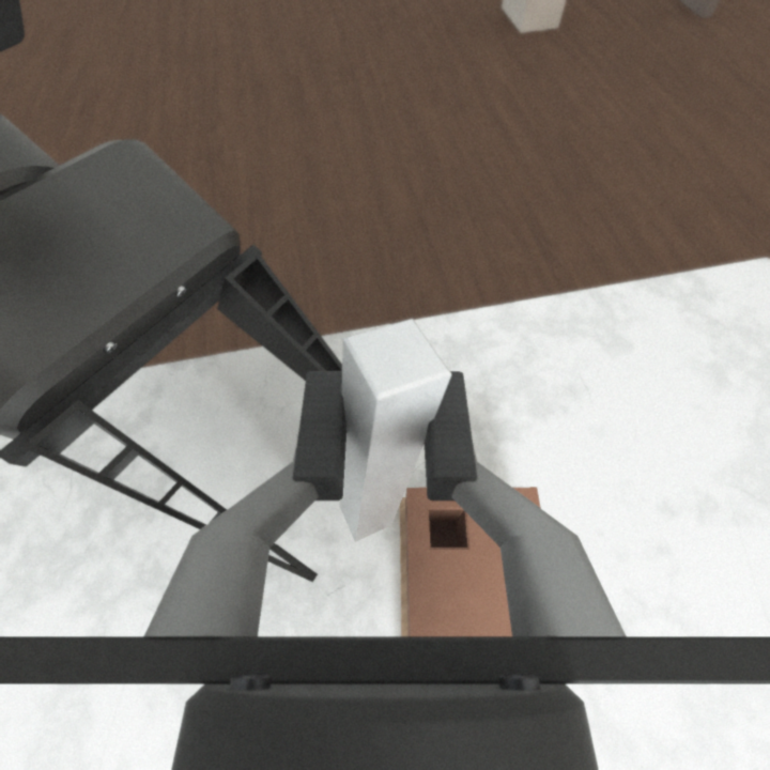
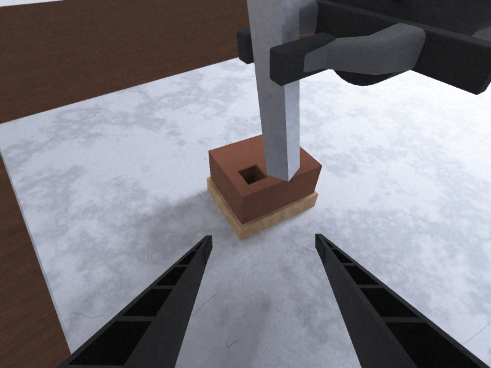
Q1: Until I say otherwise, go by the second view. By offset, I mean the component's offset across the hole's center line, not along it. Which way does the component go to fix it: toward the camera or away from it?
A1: Away from the camera, 26.8 mm.
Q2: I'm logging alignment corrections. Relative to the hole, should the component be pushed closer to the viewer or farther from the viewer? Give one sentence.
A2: It should be pushed farther from the viewer.
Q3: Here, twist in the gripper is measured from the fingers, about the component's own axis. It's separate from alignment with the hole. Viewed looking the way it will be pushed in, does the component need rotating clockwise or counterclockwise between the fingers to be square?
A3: clockwise
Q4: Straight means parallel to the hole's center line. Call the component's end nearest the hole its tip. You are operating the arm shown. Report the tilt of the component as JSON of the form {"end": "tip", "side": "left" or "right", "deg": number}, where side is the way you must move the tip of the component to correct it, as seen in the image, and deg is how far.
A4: {"end": "tip", "side": "left", "deg": 10}
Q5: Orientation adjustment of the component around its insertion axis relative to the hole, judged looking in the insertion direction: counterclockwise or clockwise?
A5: clockwise
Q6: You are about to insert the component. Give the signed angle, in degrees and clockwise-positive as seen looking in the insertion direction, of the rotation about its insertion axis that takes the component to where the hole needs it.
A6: +26°
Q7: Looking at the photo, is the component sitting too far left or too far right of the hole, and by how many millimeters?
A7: Too far right, 20.6 mm
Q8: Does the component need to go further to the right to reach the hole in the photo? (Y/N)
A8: N
